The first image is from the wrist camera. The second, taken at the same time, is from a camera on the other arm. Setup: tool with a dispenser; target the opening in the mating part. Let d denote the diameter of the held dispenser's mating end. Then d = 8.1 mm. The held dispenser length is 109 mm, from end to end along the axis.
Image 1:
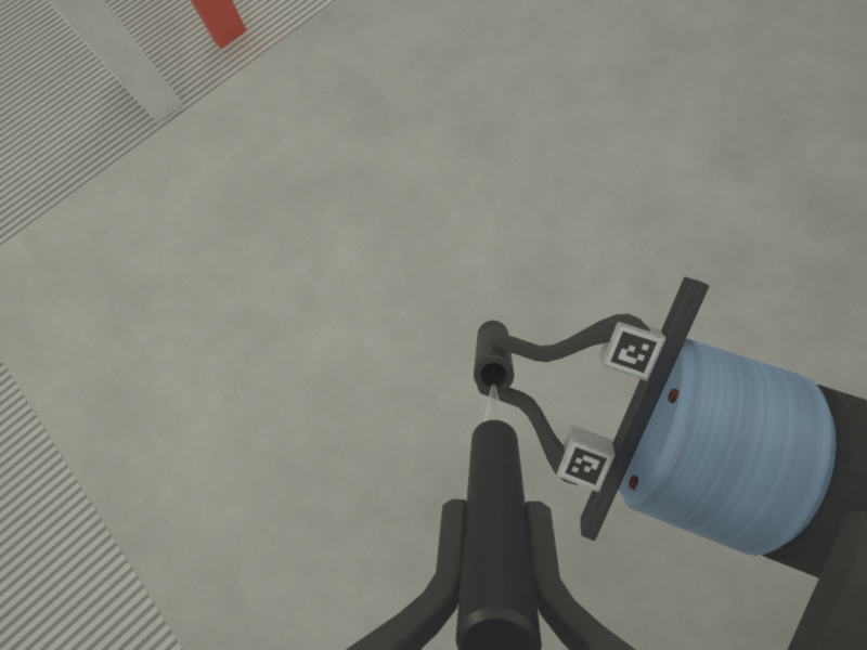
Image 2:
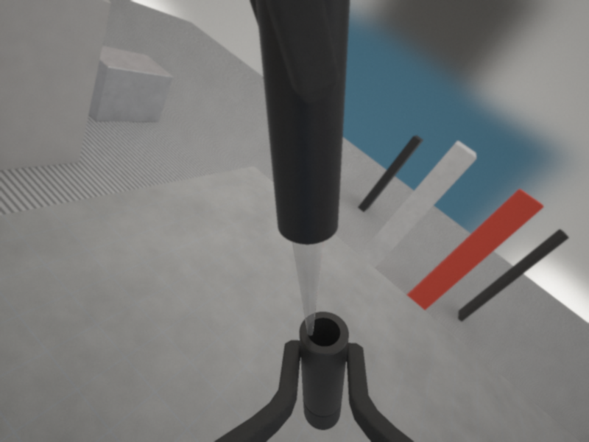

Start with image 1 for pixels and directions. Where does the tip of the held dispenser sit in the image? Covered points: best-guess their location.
(493, 386)
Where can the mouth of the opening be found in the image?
(493, 375)
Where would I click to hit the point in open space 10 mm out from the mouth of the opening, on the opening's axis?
(493, 385)
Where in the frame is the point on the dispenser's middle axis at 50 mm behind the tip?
(494, 454)
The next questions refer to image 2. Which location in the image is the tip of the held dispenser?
(310, 333)
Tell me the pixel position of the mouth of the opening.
(323, 331)
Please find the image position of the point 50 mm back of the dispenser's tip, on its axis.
(307, 194)
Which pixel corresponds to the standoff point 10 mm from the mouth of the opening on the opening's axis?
(324, 311)
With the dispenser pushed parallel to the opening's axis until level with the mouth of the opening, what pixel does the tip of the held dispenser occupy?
(310, 334)
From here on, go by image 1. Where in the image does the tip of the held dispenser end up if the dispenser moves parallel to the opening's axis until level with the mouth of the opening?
(493, 386)
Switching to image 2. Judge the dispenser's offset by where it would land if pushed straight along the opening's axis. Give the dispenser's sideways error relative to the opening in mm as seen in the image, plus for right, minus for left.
-4.2 mm
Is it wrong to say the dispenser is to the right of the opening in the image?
Yes
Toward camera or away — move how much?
1.1 mm away from the camera.
